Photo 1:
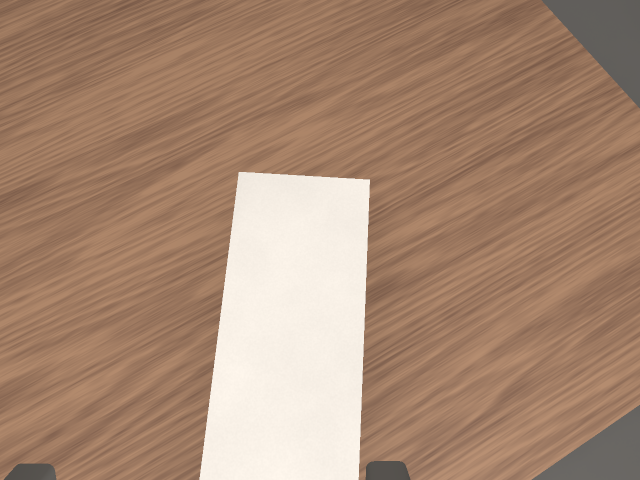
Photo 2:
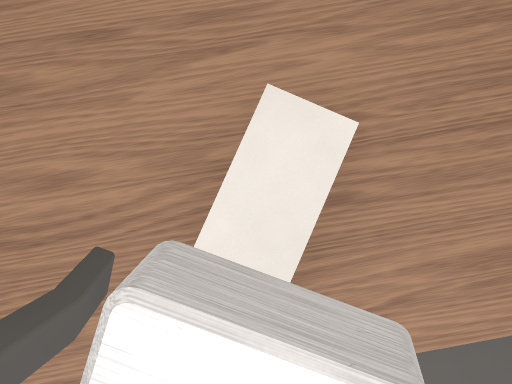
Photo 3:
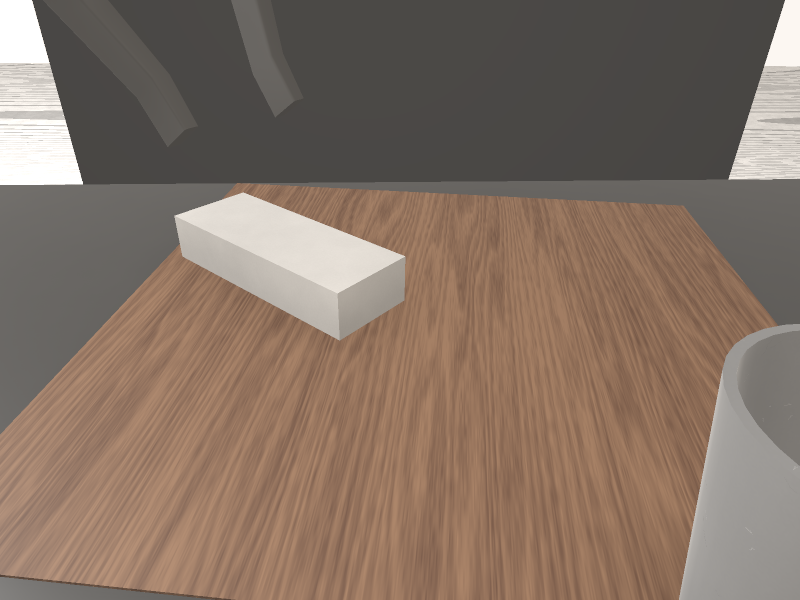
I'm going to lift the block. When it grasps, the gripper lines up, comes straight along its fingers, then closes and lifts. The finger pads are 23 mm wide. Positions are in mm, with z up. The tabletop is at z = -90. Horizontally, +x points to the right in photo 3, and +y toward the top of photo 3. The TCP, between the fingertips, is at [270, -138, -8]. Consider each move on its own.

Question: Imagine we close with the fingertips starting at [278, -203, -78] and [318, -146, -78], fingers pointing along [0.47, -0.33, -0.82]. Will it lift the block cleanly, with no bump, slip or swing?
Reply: Yes

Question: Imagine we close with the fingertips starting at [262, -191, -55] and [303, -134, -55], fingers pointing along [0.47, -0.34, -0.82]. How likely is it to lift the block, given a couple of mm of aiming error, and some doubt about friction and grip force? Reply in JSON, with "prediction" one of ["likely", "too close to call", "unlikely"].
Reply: {"prediction": "unlikely"}

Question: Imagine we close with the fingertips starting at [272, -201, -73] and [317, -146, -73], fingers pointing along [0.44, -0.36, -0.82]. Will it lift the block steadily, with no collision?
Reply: Yes

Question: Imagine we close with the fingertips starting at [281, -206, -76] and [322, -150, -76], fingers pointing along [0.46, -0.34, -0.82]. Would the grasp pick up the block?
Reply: Yes

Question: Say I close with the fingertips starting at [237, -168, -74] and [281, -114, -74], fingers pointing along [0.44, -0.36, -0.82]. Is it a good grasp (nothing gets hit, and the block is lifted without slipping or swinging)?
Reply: Yes

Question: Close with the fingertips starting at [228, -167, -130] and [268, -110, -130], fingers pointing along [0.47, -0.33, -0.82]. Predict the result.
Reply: A finger hits the table on the way in.
